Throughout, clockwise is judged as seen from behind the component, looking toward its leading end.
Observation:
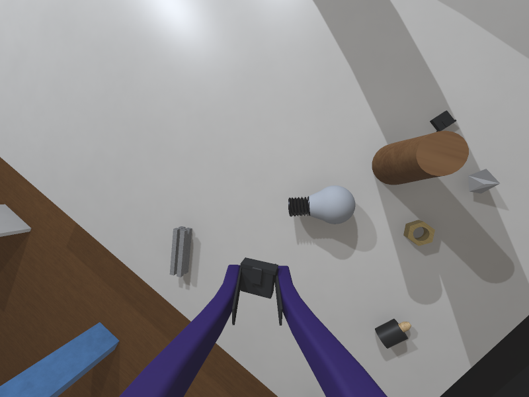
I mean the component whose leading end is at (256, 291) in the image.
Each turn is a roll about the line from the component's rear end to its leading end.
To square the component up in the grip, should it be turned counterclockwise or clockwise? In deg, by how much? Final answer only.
Counterclockwise, 16 deg
